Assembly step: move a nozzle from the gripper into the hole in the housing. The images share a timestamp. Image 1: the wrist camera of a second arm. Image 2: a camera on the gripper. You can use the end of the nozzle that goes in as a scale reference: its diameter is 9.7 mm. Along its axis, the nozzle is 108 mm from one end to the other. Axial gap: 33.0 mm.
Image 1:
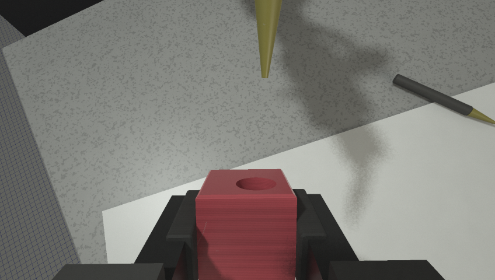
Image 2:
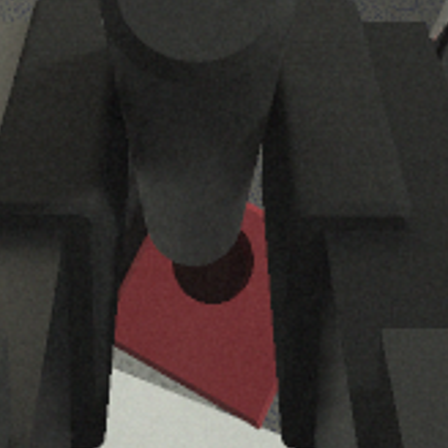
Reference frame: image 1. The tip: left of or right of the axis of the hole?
right

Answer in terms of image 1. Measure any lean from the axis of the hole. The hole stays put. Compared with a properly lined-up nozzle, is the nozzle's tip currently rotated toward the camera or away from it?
The tip is rotated 4° away from the camera.

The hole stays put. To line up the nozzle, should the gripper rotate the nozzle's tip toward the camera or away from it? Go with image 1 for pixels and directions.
Rotate the tip 4° toward the camera.

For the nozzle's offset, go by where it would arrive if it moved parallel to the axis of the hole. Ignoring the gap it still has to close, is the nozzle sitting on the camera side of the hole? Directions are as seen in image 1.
No
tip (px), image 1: (264, 78)
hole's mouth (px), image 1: (256, 183)
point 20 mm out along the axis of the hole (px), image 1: (255, 121)
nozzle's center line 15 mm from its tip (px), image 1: (267, 25)
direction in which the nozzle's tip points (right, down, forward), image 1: [-0.03, 0.97, 0.22]
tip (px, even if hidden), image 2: (193, 249)
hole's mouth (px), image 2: (212, 260)
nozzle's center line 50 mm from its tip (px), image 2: (194, 180)
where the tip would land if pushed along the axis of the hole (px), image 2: (192, 260)
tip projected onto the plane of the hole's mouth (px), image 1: (264, 181)
